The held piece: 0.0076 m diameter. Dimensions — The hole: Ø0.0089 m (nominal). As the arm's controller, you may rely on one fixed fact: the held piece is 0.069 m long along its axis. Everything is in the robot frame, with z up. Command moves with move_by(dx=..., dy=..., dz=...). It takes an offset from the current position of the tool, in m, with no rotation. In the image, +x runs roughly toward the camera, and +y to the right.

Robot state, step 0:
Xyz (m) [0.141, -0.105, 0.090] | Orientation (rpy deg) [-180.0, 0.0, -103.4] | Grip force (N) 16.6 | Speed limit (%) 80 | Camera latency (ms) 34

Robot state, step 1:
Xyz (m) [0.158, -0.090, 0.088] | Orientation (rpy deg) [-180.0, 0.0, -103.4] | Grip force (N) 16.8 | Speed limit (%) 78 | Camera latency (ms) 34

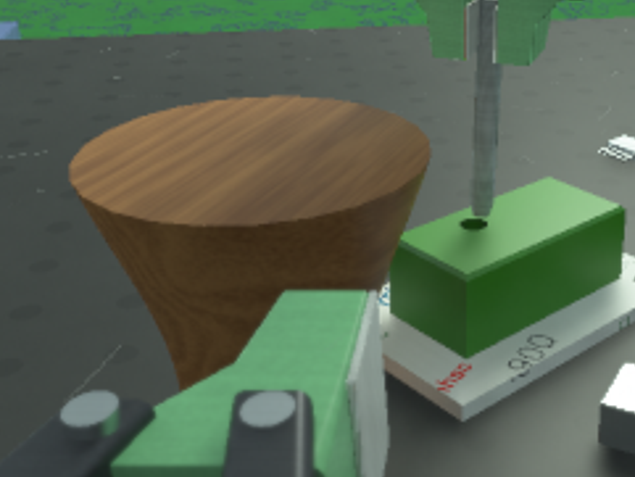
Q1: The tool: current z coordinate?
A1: 0.088
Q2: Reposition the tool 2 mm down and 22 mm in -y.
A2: move_by(dx=0.000, dy=-0.022, dz=-0.002)
